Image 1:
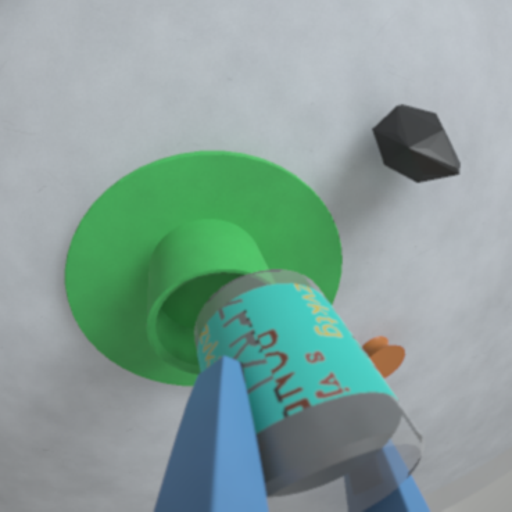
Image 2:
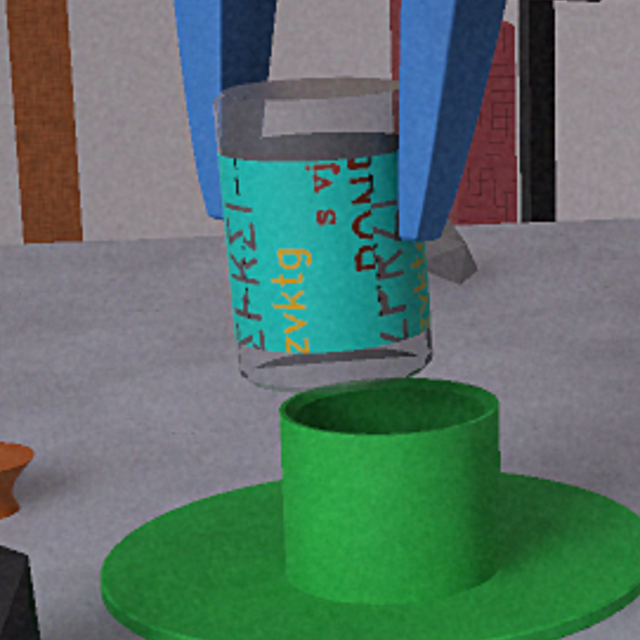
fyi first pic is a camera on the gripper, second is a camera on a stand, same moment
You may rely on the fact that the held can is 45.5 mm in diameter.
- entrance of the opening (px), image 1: [217, 328]
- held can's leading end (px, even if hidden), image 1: [260, 322]
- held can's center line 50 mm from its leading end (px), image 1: [311, 440]
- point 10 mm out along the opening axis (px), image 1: [221, 345]
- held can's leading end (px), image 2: [337, 369]
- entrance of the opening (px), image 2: [390, 405]
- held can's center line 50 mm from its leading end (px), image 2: [320, 164]
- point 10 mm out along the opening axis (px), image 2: [389, 366]
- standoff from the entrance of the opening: 13 mm
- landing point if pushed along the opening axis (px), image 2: [339, 420]
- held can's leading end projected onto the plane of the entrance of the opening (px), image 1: [252, 301]
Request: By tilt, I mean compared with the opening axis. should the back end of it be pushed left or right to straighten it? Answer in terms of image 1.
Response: left
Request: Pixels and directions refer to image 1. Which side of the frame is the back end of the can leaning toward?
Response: Right
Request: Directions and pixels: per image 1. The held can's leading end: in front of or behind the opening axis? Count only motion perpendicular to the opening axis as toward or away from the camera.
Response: in front
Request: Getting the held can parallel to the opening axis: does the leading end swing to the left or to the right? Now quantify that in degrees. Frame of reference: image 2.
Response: left, 2°
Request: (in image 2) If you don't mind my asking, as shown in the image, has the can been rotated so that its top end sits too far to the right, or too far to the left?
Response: Its top end sits 2° too far to the left.
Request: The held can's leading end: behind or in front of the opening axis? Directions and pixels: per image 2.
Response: in front
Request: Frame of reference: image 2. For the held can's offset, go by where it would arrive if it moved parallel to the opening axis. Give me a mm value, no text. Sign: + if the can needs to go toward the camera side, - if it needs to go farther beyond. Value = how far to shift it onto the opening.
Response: -12
